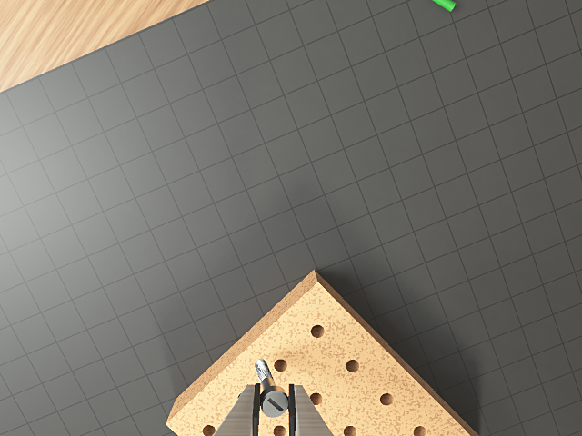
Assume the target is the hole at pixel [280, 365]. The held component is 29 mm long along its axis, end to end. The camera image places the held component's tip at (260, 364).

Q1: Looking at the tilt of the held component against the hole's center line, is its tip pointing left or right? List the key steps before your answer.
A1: Tip at (260, 364)
20 mm back along its center line: (270, 390)
If it were straight, that would be at (258, 391)
The difference has a component of 11.6 px right
At about 2.92 px/mm, that's 11.6 / 2.92 = 4.0 mm
Its tail end leans asin(4.0 / 20) = 12° that way, so its tip points left
So: Left

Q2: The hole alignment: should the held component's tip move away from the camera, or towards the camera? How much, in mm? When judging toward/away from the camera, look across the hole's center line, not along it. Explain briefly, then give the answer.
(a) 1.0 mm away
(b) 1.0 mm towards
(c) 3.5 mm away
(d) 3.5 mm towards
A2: Tip at (260, 364), hole at (280, 365)
Gap along the axis ≈ 7.2 mm
Pushed straight in, it lands at (261, 356)
Its miss has a component of 8.2 px towards the camera
Scale that way ≈ 2.35 px/mm
Offset = 8.2 / 2.35 = 3.5 mm
So: c
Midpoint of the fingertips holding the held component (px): (274, 393)
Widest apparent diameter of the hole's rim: 14 px
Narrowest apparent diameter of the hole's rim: 13 px
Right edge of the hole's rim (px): (287, 365)
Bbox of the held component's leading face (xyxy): [254, 358, 266, 370]
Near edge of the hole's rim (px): (280, 359)
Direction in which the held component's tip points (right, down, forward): [-0.22, -0.15, 0.96]
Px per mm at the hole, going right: 2.5
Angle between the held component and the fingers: 13°
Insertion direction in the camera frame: [-0.02, -0.15, 0.99]
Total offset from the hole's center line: 8.5 mm
